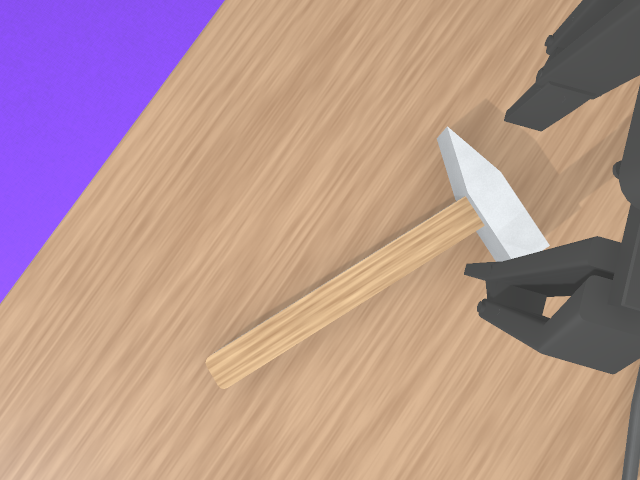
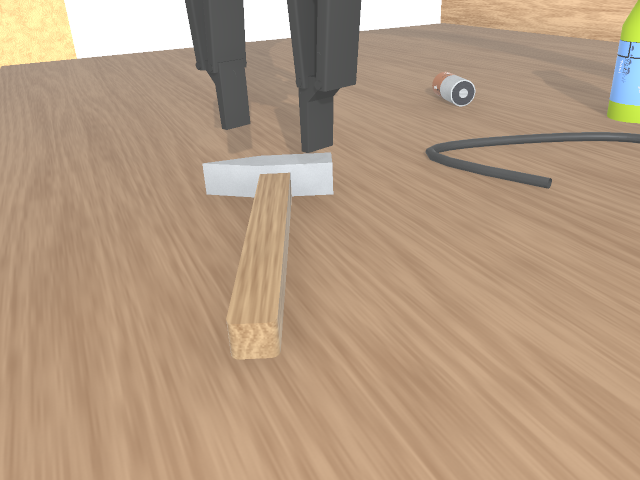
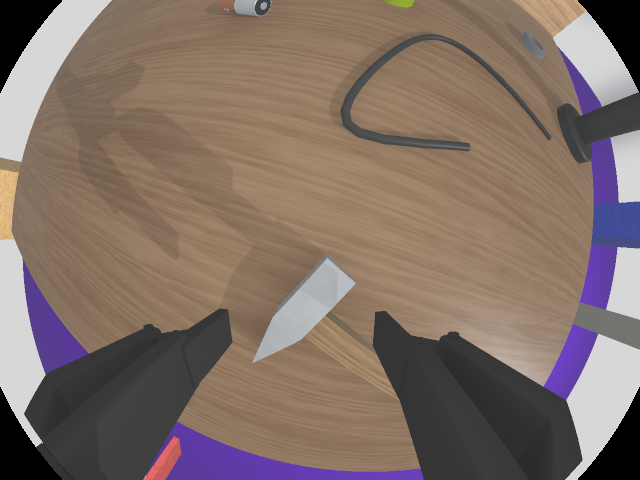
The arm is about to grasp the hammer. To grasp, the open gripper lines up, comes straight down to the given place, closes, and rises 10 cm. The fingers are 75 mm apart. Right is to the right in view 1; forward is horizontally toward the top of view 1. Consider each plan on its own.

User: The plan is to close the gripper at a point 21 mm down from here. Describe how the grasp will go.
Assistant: It's held firmly, and lifts cleanly.

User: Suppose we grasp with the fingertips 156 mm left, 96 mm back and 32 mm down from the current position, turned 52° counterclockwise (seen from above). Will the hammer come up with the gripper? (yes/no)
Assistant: no

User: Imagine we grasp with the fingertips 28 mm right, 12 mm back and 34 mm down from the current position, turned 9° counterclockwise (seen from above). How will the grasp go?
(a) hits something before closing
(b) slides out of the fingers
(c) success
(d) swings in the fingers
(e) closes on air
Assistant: b

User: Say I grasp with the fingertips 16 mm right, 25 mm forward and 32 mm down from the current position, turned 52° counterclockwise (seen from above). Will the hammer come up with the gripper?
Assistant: No.

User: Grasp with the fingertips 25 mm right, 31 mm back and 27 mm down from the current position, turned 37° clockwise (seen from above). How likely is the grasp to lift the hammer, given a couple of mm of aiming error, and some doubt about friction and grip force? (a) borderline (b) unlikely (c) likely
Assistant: c

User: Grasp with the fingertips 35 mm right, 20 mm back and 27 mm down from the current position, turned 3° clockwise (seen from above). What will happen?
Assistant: A finger catches its edge, and pushes it aside.

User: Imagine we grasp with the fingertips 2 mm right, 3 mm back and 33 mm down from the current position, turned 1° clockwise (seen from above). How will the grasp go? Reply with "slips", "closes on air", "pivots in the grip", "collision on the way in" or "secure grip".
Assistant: secure grip

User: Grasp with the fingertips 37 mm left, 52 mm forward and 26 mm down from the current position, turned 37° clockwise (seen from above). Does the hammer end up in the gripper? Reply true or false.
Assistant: false

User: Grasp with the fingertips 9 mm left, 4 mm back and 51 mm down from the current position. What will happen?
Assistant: A finger hits the table on the way in.

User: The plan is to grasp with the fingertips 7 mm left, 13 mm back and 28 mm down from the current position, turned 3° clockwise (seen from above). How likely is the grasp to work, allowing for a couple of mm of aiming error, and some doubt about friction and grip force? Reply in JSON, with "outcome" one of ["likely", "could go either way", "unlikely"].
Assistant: {"outcome": "could go either way"}
